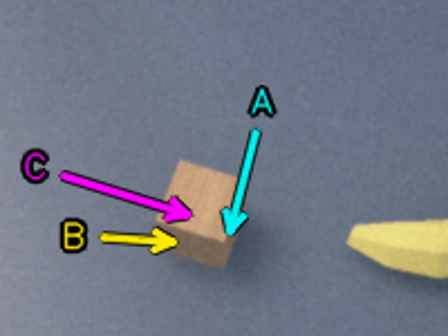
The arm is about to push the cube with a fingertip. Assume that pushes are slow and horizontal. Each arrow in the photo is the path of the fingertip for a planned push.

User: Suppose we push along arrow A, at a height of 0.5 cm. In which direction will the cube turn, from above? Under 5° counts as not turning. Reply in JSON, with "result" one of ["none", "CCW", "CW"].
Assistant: {"result": "CW"}

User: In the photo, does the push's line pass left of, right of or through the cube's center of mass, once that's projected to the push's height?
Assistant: Right of it

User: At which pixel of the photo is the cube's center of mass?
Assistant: (202, 215)

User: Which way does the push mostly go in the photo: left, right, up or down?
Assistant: down

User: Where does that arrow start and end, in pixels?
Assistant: From (255, 132) to (230, 230)
